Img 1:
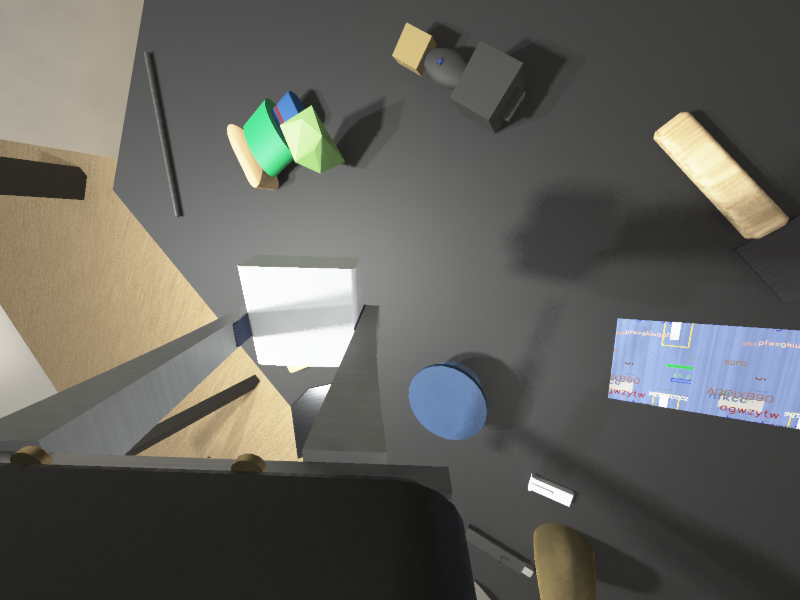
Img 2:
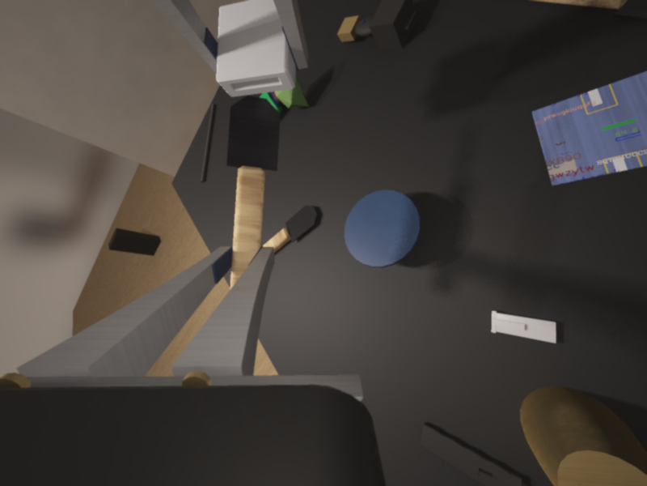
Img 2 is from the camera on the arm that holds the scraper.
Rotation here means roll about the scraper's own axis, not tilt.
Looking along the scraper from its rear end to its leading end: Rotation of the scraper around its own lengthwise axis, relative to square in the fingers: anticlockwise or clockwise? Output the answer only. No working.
Clockwise
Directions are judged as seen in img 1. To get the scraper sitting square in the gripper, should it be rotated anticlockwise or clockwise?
Clockwise
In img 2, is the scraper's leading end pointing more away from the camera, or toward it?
Away
